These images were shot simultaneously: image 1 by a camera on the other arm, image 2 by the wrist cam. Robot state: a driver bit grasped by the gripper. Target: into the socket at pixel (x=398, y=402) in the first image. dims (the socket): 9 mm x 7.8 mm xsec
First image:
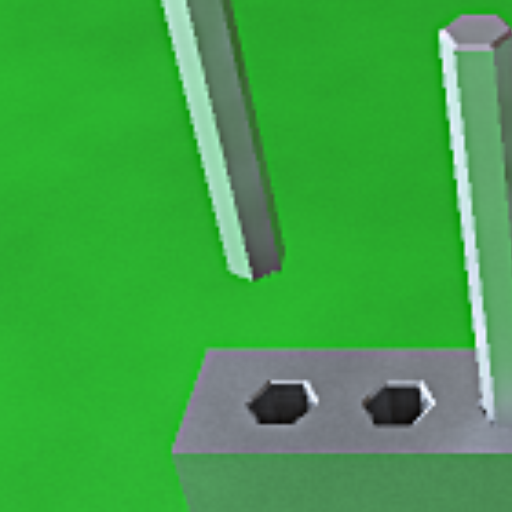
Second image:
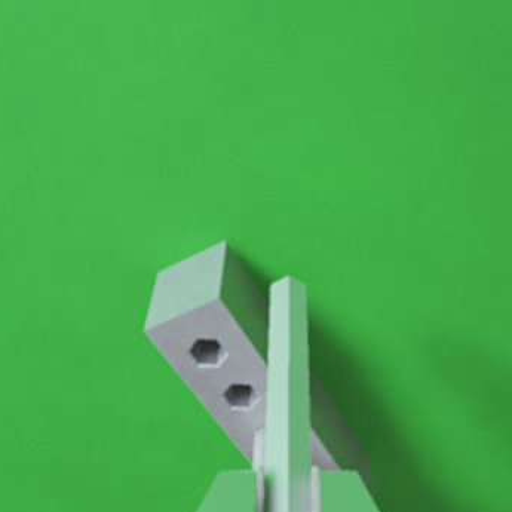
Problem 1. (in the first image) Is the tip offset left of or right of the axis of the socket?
left
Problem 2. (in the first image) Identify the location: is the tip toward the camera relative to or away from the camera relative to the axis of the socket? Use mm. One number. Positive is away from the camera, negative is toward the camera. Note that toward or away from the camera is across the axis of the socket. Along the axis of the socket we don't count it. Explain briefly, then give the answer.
The first image: tip at [258, 264], socket at [398, 402]
The second image: tip at [288, 291], socket at [240, 397]
Let g be the gap along the axis, d the offset away from the first image's camera, and s the offset to the right in the first image
s ≈ -15.0 mm
In the first image it looks 23.6 mm out along the axis: 0.73 g + 0.69 d + 0.03 s = 23.6
In the second image it looks -23.7 mm out along the axis: 0.67 g - 0.57 d + 0.47 s = -23.7
Solving: g = 2.5 mm, d = 32.2 mm
Final answer: 32.2
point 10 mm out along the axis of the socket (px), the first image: [388, 347]
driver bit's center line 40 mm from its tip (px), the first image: [203, 27]
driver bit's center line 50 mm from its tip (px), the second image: [288, 460]
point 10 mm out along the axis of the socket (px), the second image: [238, 425]
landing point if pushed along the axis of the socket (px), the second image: [288, 284]
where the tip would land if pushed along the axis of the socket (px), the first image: [261, 278]
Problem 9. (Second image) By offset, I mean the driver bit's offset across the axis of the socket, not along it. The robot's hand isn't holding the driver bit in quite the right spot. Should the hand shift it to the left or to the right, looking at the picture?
It should shift it to the left.
